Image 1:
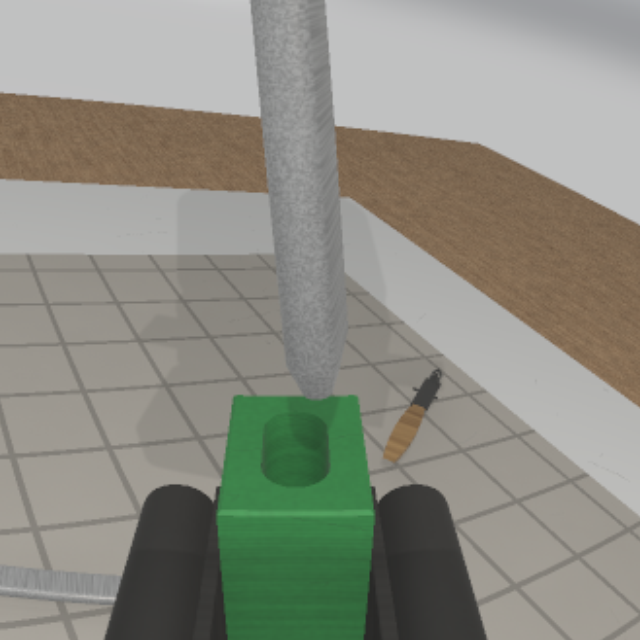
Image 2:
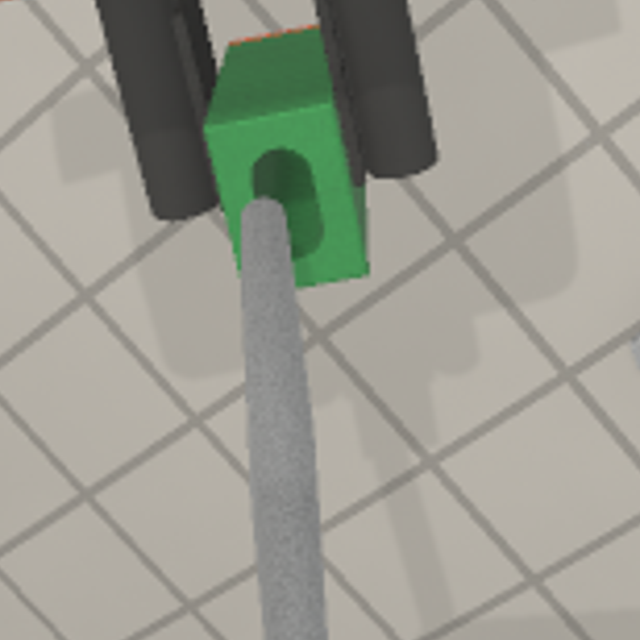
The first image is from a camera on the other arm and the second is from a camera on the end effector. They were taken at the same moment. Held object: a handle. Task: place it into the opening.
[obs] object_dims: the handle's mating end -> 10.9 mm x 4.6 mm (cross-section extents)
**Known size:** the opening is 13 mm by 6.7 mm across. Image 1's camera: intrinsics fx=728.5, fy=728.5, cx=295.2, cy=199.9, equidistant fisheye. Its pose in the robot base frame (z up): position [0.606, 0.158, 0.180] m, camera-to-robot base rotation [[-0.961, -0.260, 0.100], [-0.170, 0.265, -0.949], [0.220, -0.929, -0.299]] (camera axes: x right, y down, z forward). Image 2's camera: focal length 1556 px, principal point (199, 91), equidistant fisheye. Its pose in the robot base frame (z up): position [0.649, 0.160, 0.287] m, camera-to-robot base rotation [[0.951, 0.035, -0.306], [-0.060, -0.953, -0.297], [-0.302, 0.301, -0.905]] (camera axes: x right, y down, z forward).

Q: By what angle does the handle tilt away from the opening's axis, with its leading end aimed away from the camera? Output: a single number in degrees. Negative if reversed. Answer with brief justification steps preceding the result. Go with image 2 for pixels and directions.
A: Leading end at (262, 235)
50 mm back along its center line: (282, 466)
If it were straight, that would be at (227, 478)
The difference has a component of 18.0 px towards the camera
At about 11.54 px/mm, that's 18.0 / 11.54 = 1.6 mm
Its rear end leans asin(1.6 / 50) = 2° that way, so its leading end points away from the camera
Answer: 2

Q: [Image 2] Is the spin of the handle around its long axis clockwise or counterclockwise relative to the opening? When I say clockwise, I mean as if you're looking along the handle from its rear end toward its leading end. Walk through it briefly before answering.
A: Across its leading end, its midline runs from (248, 235) to (275, 234)
Matched to the opening, that would run from (249, 237) to (275, 232)
So it's rolled about 12° clockwise
Answer: clockwise

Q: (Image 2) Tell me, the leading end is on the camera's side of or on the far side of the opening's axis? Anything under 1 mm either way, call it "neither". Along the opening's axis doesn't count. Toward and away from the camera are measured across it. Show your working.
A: Image 2: leading end at (262, 235), opening at (287, 204)
Image 1: leading end at (321, 381), opening at (295, 447)
Let g be the gap along the axis, d the offset away from image 2's camera, and s the offset to the right in image 2
s ≈ -2.3 mm
In image 2 it looks 3.4 mm out along the axis: 0.35 g + 0.94 d + 0.02 s = 3.4
In image 1 it looks 6.3 mm out along the axis: 0.8 g + 0.56 d + 0.19 s = 6.3
Solving: g = 7.9 mm, d = 0.7 mm
Answer: neither
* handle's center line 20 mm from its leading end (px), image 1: (304, 179)
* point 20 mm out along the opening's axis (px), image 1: (295, 263)
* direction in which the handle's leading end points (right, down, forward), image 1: [0.08, 0.95, 0.30]
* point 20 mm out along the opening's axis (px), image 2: (280, 276)
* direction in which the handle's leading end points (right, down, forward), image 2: [0.01, -0.26, 0.97]
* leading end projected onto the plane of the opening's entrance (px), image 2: (265, 208)
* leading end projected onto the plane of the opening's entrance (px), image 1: (320, 446)
